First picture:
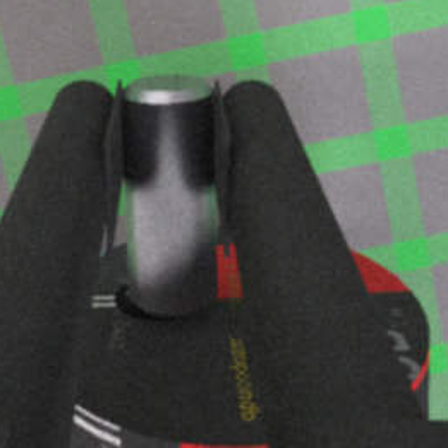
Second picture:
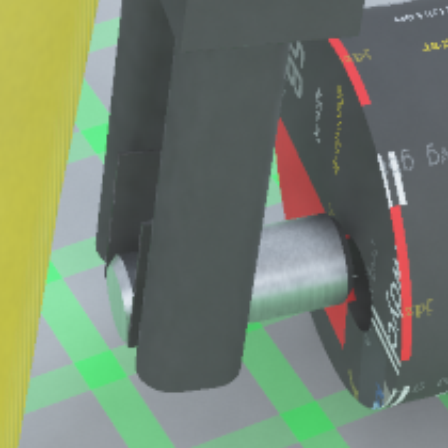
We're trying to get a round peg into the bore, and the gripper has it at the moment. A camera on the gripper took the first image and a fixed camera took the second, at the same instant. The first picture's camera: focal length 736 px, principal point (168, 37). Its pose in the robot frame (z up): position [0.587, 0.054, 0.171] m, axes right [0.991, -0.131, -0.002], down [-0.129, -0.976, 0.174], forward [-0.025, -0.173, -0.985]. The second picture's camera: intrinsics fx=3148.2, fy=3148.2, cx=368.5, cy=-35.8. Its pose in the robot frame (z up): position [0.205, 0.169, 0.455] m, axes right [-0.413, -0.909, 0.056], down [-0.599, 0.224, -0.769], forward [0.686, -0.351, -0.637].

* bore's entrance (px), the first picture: (159, 295)
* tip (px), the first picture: (174, 298)
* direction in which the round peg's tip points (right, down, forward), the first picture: [0.03, 0.99, 0.17]
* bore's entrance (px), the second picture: (355, 283)
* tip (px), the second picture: (341, 256)
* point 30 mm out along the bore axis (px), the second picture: (202, 316)
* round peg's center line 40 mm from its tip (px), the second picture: (134, 299)
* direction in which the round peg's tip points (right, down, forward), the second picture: [0.95, -0.17, 0.28]
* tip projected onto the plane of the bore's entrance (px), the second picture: (351, 254)
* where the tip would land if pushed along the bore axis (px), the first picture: (174, 308)
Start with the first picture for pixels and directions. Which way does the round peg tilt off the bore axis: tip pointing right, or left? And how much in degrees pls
left, 1 degree
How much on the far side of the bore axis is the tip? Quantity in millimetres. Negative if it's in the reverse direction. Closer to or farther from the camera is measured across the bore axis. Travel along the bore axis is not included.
-5.0
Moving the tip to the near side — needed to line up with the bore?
no
